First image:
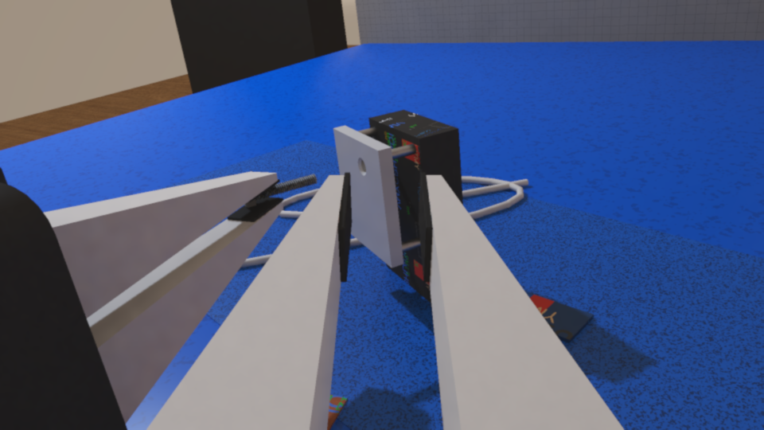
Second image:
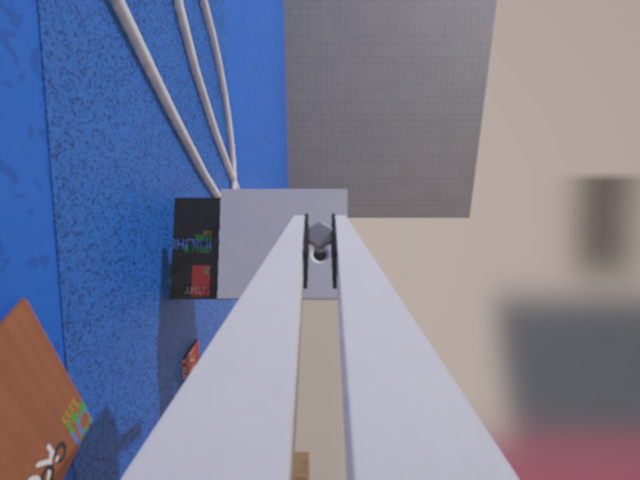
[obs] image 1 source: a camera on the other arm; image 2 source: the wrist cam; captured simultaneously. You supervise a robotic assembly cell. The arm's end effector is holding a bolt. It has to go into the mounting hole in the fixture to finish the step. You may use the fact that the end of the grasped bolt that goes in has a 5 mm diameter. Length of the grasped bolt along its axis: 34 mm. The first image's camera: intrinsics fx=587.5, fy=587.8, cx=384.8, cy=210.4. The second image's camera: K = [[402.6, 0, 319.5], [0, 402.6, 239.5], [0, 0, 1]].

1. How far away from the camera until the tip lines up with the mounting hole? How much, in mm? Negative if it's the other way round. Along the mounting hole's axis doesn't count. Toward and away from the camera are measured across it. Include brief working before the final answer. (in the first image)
Tip at (315, 178), mounting hole at (361, 166)
Gap along the axis ≈ 24.0 mm
Pushed straight in, it lands at (361, 166)
Its miss has a component of 0.5 px away from the camera
Scale that way ≈ 0.77 px/mm
Offset = 0.5 / 0.77 = 0.6 mm
So: -0.6
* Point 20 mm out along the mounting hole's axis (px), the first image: (323, 177)
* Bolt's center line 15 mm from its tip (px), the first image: (284, 187)
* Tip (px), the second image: (320, 246)
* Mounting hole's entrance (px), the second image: (320, 254)
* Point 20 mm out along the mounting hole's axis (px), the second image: (320, 249)
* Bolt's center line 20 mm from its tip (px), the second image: (320, 240)
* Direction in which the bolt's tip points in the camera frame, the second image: [0.00, 0.13, 0.99]
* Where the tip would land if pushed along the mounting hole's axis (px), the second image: (319, 252)

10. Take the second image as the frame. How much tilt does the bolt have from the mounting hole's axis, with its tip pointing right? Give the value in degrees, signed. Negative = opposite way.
0
